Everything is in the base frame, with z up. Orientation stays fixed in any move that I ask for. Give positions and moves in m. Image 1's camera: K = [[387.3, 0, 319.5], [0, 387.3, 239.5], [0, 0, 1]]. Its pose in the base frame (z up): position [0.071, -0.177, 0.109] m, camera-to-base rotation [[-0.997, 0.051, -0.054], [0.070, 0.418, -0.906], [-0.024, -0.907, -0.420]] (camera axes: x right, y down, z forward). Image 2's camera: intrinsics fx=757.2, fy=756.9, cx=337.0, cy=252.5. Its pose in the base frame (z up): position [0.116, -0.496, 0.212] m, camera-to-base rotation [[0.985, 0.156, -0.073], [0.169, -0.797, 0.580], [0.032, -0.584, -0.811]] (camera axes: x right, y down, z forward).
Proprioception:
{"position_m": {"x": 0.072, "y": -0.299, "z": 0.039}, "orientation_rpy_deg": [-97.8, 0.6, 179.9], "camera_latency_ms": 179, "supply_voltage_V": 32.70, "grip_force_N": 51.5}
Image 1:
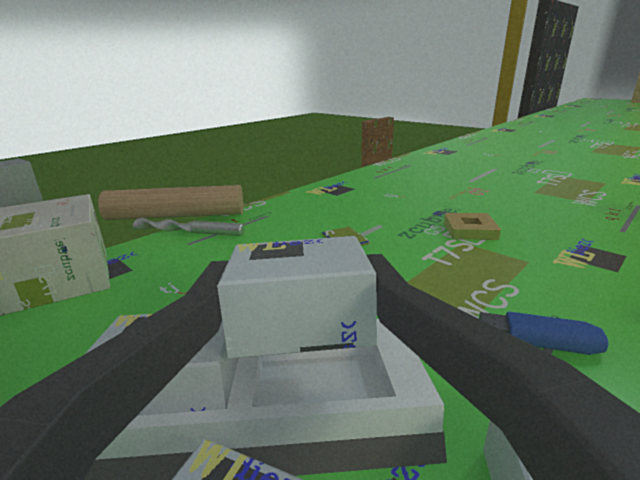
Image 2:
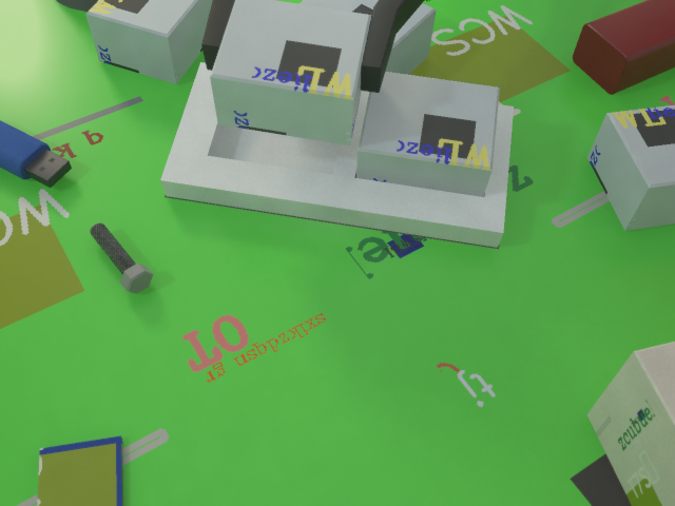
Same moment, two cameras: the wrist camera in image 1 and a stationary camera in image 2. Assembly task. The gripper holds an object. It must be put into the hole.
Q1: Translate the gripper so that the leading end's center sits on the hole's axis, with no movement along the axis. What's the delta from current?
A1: {"x": -0.006, "y": 0.000, "z": 0.000}
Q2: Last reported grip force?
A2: 51.5 N
